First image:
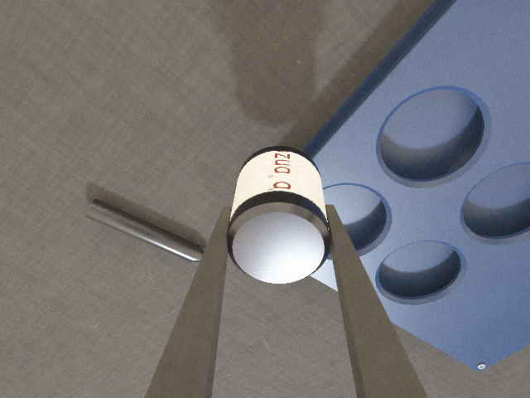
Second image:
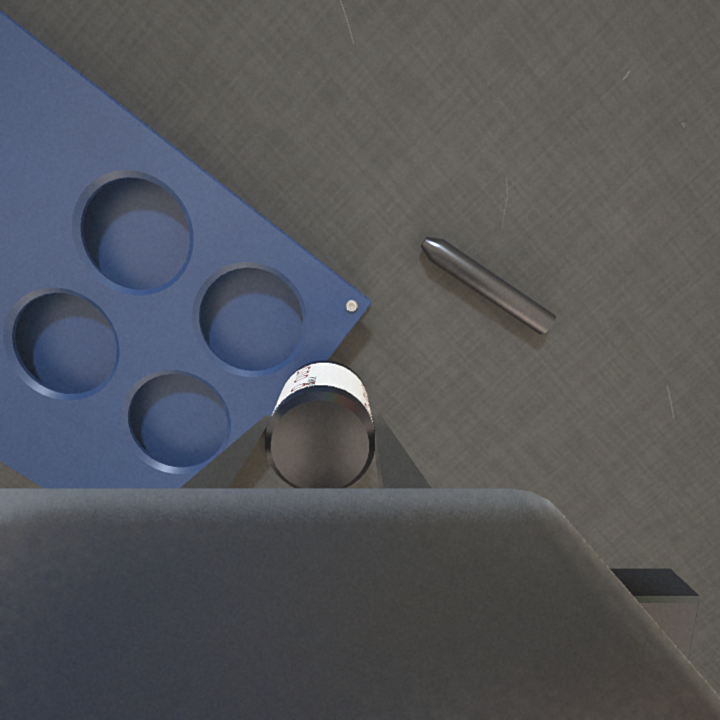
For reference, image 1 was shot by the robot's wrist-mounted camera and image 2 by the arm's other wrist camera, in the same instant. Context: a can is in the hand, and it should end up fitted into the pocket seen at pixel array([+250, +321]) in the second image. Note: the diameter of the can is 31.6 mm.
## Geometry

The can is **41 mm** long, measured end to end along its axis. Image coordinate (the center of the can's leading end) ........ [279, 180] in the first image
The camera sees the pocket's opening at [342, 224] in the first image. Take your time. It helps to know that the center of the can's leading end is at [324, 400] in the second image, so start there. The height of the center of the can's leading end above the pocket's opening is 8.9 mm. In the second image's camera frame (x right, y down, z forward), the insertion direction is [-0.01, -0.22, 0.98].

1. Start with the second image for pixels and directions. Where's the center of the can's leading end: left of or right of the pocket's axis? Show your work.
Leading end at [324, 400], pocket at [250, 321]
Gap along the axis ≈ 8.9 mm
Pushed straight in, it lands at [326, 393]
Its miss has a component of 73.6 px right
Scale that way ≈ 2.63 px/mm
Offset = 73.6 / 2.63 = 28.0 mm
So: Right

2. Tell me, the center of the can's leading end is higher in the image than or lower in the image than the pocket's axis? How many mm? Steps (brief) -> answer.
Leading end at [324, 400], pocket at [250, 321]
Gap along the axis ≈ 8.9 mm
Pushed straight in, it lands at [326, 393]
Its miss has a component of 73.0 px down in the image
Scale that way ≈ 2.57 px/mm
Offset = 73.0 / 2.57 = 28.4 mm
So: Lower, 28.4 mm

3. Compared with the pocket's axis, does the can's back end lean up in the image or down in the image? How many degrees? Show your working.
Leading end at [324, 400]
30 mm back along its center line: [321, 431]
If it were straight, that would be at [319, 429]
The difference has a component of 2.3 px down in the image
At about 3.1 px/mm, that's 2.3 / 3.1 = 0.7 mm
Its back end leans asin(0.7 / 30) = 1° that way, so its leading end points up in the image
So: Down, 1°

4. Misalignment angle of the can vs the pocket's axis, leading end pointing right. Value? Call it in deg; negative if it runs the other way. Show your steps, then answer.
Leading end at [324, 400]
30 mm back along its center line: [321, 431]
If it were straight, that would be at [319, 429]
The difference has a component of 2.0 px right
At about 3.29 px/mm, that's 2.0 / 3.29 = 0.6 mm
Its back end leans asin(0.6 / 30) = 1° that way, so its leading end points left
So: -1
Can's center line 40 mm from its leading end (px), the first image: [278, 247]
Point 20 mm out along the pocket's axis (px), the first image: [349, 254]
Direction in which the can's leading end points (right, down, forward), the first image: [0.04, -0.54, 0.84]
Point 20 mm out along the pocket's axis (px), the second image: [237, 328]
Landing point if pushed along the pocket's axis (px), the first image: [279, 169]

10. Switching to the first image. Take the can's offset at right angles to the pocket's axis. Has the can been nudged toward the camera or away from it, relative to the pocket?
Toward it

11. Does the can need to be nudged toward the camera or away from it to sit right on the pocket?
Away from it
